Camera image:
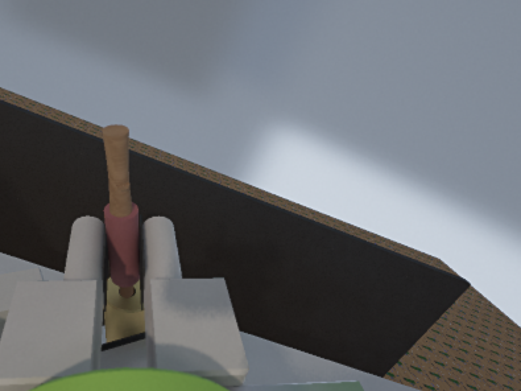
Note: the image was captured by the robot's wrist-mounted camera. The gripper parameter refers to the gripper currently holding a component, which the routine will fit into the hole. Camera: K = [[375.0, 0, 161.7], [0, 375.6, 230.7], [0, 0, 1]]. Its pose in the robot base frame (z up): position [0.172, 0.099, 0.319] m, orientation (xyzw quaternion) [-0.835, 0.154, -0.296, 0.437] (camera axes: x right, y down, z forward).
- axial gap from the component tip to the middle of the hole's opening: 0.2 mm
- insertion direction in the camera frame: [-0.06, 0.77, 0.64]

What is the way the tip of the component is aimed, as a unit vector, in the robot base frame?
[0.40, 0.00, -0.92]
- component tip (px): [126, 294]

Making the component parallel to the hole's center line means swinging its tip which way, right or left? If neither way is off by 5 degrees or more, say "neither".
neither
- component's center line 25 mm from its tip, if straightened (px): [126, 252]
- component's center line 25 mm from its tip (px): [124, 253]
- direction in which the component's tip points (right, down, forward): [-0.02, 0.76, 0.65]
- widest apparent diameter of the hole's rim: 16 px
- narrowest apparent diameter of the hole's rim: 12 px
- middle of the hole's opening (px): [127, 291]

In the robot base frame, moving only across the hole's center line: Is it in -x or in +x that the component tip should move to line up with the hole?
+x
